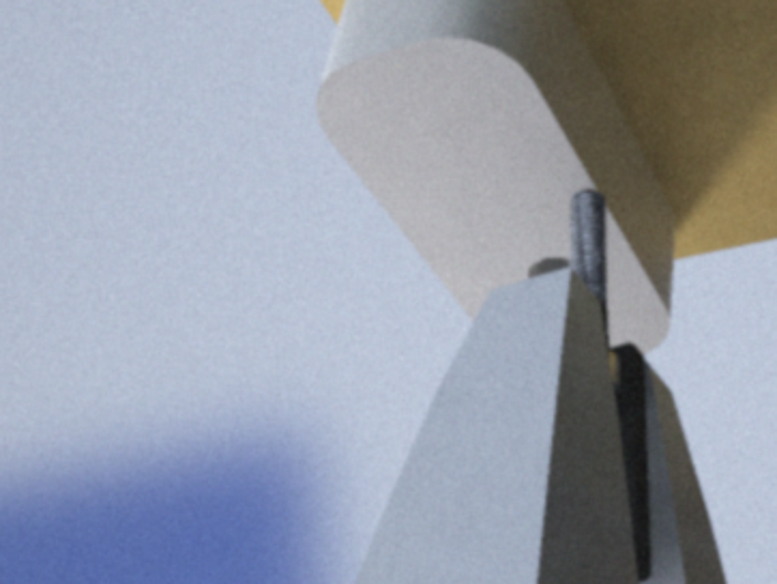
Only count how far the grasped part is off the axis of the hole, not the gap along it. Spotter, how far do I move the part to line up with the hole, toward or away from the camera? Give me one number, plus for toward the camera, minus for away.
-12.0 mm
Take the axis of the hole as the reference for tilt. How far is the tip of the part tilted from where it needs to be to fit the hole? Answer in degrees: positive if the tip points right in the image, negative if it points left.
-5°
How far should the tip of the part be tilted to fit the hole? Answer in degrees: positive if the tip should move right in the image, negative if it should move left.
+5°
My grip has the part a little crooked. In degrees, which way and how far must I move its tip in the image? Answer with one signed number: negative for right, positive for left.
-5°
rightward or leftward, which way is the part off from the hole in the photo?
rightward
